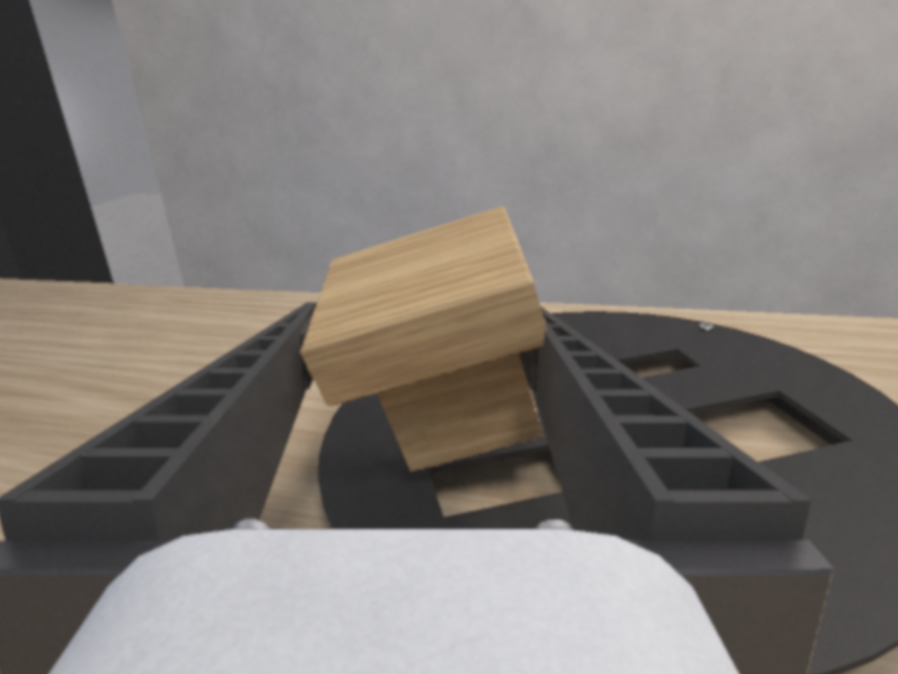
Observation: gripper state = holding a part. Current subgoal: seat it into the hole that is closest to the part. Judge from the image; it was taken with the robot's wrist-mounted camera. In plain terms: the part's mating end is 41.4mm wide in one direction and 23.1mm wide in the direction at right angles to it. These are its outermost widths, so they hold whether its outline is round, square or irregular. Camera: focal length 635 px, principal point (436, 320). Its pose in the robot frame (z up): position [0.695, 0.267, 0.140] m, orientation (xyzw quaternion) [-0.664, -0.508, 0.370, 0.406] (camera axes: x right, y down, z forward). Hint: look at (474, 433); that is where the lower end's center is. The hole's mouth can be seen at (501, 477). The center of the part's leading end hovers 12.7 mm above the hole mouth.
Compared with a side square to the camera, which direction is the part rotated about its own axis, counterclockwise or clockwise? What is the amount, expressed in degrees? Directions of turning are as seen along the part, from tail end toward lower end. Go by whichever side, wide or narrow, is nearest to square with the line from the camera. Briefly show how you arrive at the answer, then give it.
Across its lower end, its midline runs from (416, 449) to (534, 417)
Square to the camera, that would run from (416, 454) to (532, 412)
So it's rolled about 8° clockwise
Final answer: 8° clockwise

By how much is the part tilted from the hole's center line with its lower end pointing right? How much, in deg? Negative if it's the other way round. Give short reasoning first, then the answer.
Lower end at (474, 433)
50 mm back along its center line: (425, 297)
If it were straight, that would be at (464, 285)
The difference has a component of 39.6 px left
At about 3.52 px/mm, that's 39.6 / 3.52 = 11.2 mm
Its tail end leans asin(11.2 / 50) = 13° that way, so its lower end points right
Final answer: 13

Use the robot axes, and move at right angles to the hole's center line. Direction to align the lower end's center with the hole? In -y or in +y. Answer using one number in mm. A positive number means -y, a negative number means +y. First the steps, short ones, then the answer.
Move right ≈ 7.5 mm, along [0.25, 0.97, 0.00]
Move away from the camera ≈ -6.2 mm, along [-0.97, 0.25, 0.00]
y: 7.5 × 0.97 + -6.2 × 0.25 = 5.7 mm
Final answer: -5.7

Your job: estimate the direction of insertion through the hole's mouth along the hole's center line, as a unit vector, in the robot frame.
[0.00, 0.00, -1.00]

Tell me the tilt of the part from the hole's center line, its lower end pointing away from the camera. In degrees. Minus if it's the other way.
5

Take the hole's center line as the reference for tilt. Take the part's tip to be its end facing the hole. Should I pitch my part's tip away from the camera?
No.

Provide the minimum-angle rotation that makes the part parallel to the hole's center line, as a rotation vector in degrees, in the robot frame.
[-14, -1, 0]

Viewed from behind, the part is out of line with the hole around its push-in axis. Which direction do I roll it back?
Counterclockwise

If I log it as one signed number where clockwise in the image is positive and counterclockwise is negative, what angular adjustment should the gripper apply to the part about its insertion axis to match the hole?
-12°

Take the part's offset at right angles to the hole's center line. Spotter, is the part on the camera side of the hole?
No

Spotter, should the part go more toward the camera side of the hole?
Yes

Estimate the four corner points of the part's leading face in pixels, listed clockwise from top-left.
(416, 429), (529, 398), (539, 437), (415, 470)

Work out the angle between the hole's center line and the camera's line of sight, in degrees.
52

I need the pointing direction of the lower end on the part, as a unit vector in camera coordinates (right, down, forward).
[0.30, 0.84, 0.44]

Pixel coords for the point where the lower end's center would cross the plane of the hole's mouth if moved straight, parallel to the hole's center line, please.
(476, 466)

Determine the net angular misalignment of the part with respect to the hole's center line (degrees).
14
